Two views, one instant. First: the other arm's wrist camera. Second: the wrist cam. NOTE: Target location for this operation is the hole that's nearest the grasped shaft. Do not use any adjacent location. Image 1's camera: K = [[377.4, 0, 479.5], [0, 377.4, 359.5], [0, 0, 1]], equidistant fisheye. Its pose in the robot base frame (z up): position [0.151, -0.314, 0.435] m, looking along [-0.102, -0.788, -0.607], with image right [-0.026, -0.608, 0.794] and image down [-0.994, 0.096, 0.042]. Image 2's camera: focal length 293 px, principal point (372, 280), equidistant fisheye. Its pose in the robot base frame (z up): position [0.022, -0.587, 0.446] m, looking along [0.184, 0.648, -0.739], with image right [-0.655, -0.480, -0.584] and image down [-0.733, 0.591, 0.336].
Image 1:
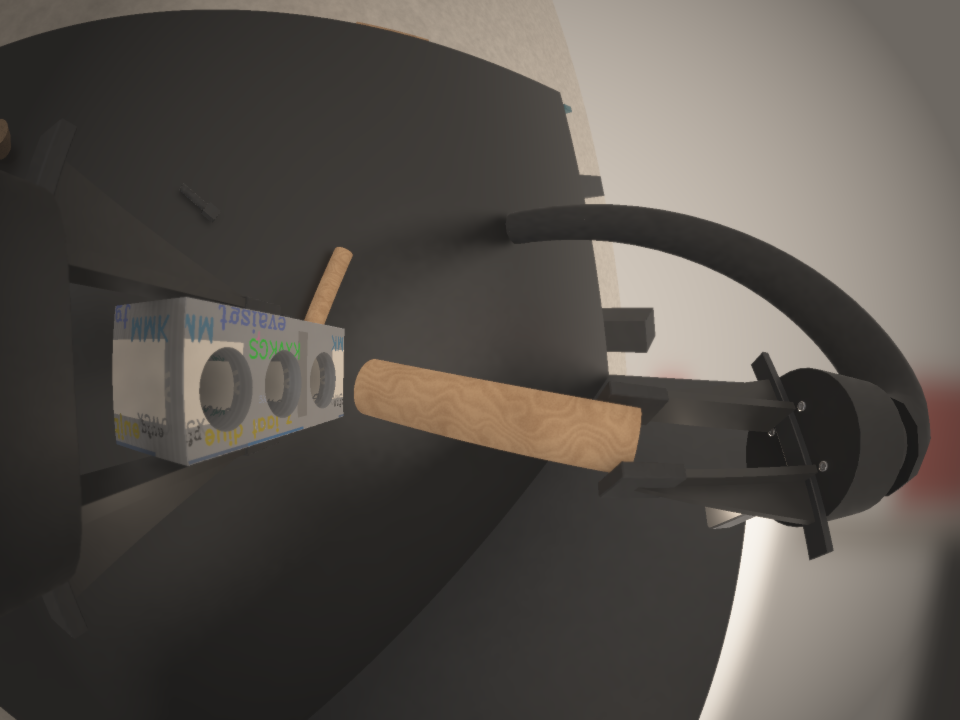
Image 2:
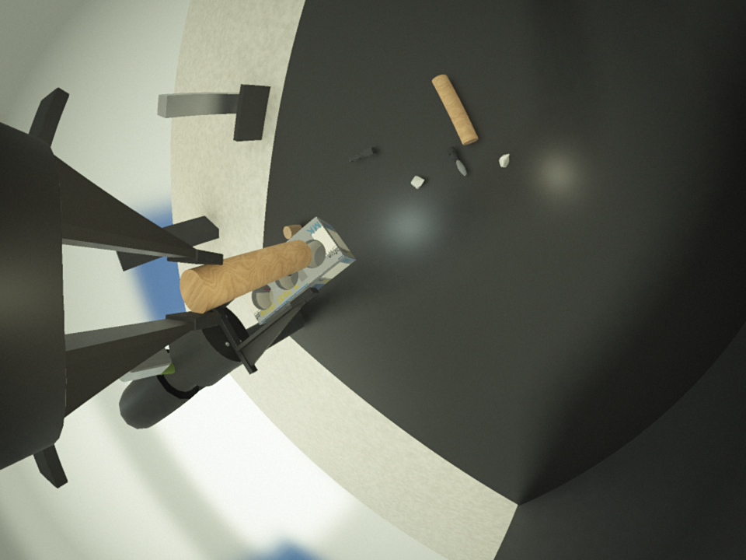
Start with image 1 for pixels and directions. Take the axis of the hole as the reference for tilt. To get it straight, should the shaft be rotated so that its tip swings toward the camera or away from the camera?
Toward the camera
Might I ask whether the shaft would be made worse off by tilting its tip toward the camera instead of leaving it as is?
No
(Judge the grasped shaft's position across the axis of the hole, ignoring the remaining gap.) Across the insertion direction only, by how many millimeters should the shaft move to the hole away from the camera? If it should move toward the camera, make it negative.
+2.8 mm
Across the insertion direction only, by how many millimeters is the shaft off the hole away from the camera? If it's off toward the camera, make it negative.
-2.8 mm
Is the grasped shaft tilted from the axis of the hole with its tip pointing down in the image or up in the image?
Up
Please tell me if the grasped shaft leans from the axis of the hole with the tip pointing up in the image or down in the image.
Up
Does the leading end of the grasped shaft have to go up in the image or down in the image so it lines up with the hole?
Up
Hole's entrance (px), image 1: (323, 380)
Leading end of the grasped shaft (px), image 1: (371, 386)
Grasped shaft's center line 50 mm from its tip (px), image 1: (474, 410)
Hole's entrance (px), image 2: (312, 253)
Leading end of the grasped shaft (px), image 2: (298, 254)
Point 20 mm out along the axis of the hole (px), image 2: (303, 251)
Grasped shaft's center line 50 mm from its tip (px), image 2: (261, 267)
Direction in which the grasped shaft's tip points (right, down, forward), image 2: [0.31, -0.25, 0.92]
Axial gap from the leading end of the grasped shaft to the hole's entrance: 26.0 mm
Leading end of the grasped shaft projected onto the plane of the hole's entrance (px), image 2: (311, 257)
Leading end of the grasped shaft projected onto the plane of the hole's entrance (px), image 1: (320, 384)
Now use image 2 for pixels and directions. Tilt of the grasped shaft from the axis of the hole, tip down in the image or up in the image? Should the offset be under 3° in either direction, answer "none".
Up
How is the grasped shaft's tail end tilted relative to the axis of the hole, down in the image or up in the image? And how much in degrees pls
Down, 16°
